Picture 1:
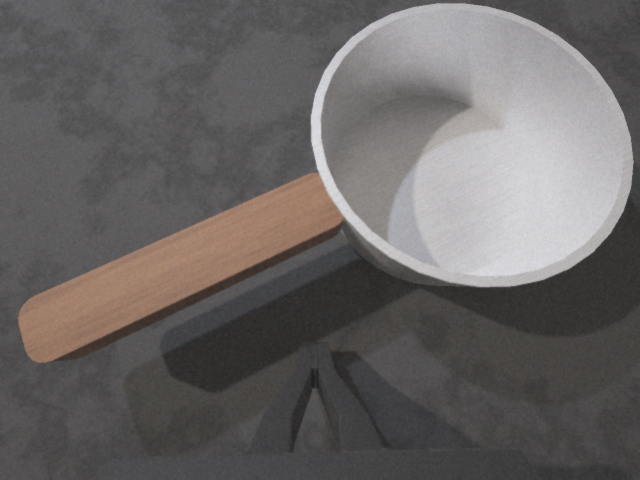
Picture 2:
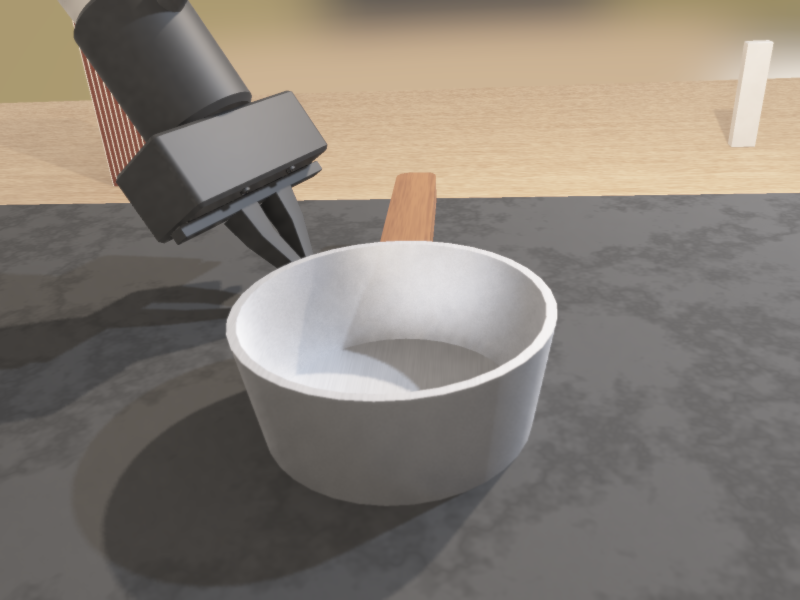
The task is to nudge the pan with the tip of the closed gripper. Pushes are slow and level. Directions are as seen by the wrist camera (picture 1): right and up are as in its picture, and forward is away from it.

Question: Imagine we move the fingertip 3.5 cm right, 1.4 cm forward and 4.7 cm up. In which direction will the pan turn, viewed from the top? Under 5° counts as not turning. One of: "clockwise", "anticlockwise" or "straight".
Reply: straight

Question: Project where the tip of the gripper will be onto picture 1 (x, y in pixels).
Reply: [393, 236]

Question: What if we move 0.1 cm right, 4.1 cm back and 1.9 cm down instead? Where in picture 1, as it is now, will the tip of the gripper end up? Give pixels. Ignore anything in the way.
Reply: [316, 465]
